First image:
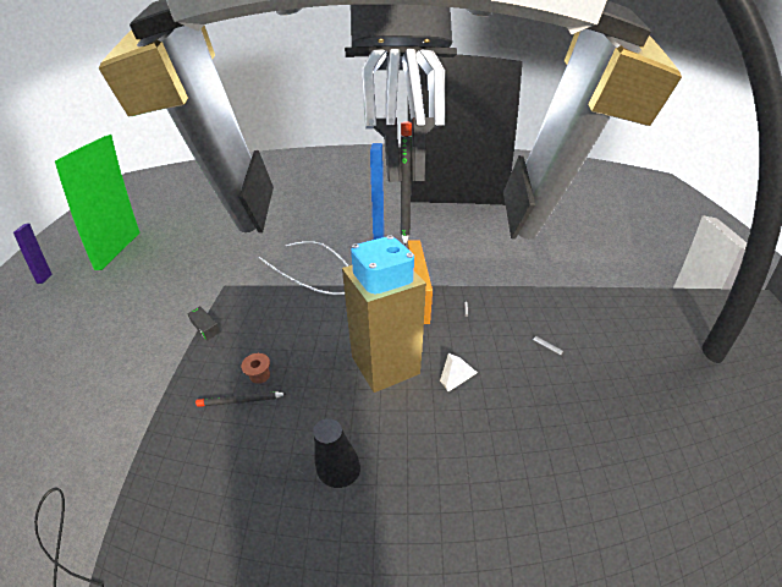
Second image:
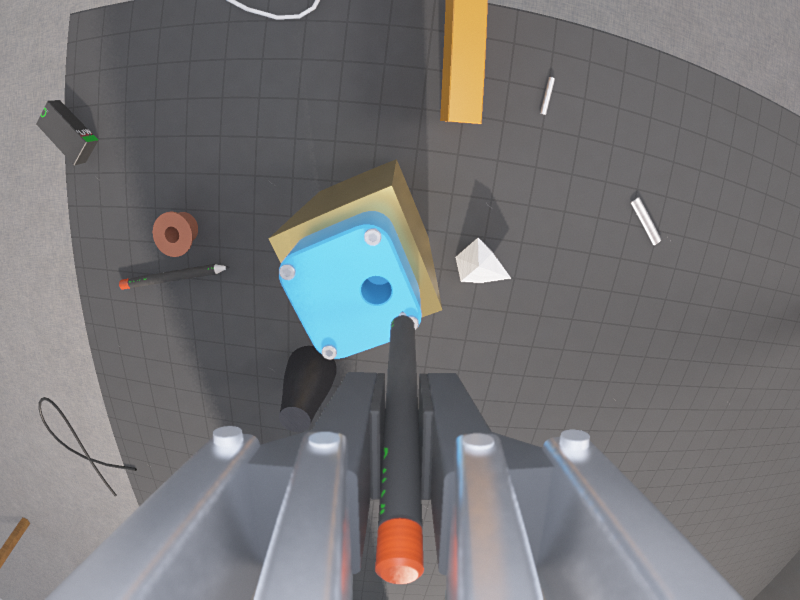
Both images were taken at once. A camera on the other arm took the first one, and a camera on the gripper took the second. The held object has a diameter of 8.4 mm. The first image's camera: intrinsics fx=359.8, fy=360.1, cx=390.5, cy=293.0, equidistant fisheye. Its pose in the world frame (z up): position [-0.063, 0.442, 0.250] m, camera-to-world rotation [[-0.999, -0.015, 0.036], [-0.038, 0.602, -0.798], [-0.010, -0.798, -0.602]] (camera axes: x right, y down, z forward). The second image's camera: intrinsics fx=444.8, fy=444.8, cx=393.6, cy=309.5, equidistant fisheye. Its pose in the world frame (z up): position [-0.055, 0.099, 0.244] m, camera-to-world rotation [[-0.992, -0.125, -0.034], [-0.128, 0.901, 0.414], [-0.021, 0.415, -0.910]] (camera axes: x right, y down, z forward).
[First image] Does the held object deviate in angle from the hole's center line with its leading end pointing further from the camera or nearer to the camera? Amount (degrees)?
0°
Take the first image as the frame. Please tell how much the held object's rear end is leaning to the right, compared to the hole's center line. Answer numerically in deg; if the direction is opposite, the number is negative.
0
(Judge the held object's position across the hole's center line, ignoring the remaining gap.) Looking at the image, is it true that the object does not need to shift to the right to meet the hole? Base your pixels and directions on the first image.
Yes
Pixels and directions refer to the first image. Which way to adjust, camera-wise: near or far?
Far.
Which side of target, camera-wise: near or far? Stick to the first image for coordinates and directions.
Near.
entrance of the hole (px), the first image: (393, 249)
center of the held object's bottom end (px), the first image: (405, 245)
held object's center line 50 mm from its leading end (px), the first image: (405, 191)
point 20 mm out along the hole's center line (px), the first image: (392, 229)
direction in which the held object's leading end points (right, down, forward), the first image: [0.01, 0.80, 0.60]
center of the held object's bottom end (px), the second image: (402, 312)
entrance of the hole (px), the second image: (376, 290)
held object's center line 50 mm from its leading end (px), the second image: (401, 389)
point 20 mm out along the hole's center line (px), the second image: (372, 312)
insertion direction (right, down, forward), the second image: [0.02, -0.41, 0.91]
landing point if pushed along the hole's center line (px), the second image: (402, 304)
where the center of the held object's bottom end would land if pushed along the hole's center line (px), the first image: (405, 252)
